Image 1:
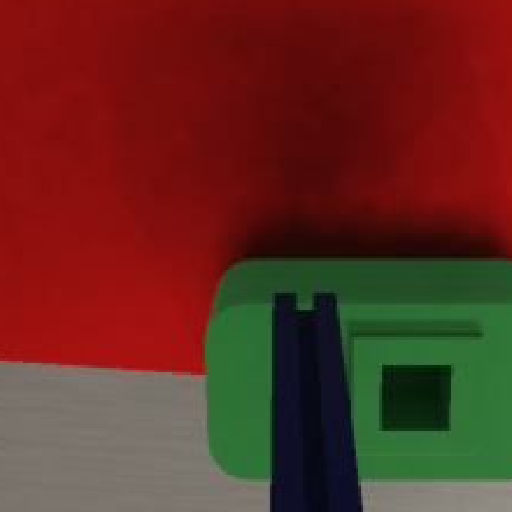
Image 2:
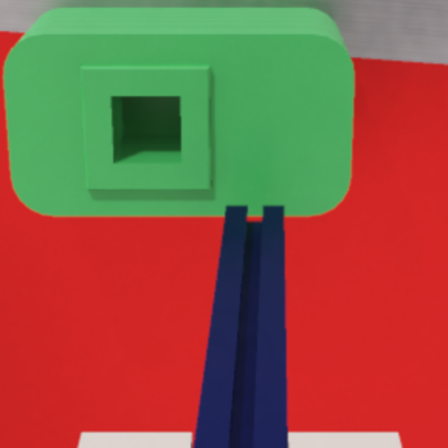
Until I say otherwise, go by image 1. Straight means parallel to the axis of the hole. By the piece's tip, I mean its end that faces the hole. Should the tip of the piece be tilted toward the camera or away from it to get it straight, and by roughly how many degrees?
Away from the camera, 2°

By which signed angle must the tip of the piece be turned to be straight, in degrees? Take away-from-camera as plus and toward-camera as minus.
+2°

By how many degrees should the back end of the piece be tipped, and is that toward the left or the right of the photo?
2°, toward the left.

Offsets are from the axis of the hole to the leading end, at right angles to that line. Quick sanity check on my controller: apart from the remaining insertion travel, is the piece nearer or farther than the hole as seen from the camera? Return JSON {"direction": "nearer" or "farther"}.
{"direction": "nearer"}

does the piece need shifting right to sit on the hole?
yes

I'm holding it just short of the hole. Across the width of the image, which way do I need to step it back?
To the right.

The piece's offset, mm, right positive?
-17 mm
